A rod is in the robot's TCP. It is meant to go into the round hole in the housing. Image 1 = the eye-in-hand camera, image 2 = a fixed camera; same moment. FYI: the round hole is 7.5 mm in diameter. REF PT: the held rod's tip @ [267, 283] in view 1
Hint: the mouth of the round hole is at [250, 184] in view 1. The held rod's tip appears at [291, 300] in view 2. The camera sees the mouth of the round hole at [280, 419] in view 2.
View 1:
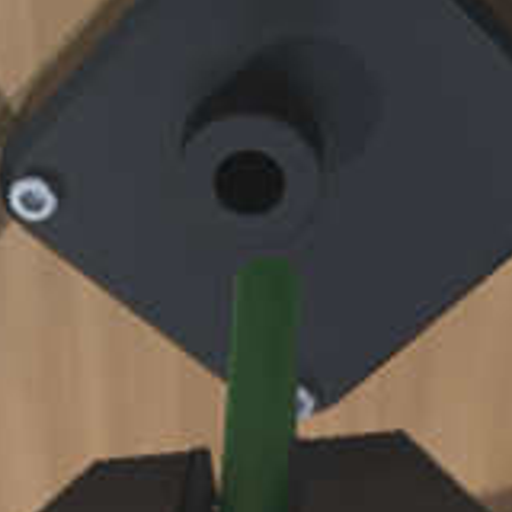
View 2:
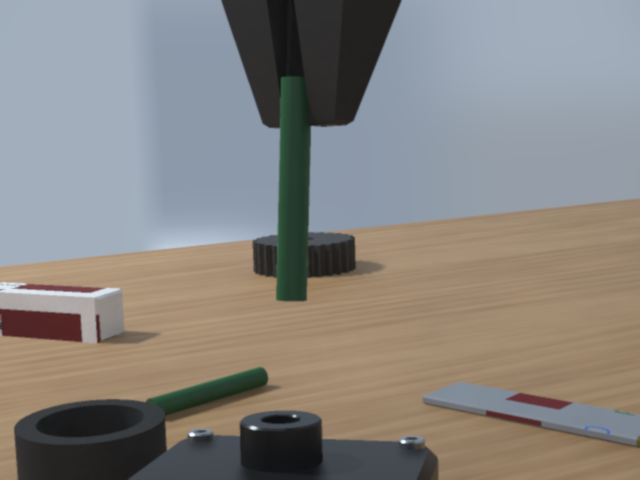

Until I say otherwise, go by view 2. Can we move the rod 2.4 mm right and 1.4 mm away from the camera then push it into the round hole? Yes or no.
No. That move goes the wrong way. Tilt the rod's back end 2.6 degrees left, pivoting on its tip. Move the rod 2.4 mm left and 1.4 mm away from the camera. Then slide it straight in.

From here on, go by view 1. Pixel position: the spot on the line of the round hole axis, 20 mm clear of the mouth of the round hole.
[242, 281]

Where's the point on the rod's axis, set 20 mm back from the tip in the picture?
[262, 400]

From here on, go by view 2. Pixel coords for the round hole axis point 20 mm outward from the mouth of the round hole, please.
[278, 314]

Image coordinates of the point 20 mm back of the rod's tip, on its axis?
[294, 193]

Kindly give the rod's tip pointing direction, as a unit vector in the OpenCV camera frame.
[-0.03, 1.00, 0.04]

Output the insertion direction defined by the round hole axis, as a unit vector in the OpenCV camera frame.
[0.02, 1.00, 0.06]

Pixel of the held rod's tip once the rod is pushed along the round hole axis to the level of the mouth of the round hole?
[293, 420]

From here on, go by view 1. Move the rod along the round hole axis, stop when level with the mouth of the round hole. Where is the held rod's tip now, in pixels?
[272, 172]

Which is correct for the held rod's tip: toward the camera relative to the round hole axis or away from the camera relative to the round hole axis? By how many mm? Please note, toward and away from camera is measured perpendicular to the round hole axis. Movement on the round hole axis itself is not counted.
1.6 mm toward

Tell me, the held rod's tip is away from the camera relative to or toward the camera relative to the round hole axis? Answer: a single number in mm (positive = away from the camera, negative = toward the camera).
-1.6

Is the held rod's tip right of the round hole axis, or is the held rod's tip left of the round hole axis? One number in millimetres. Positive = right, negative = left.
2.3

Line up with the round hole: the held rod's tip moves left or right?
left
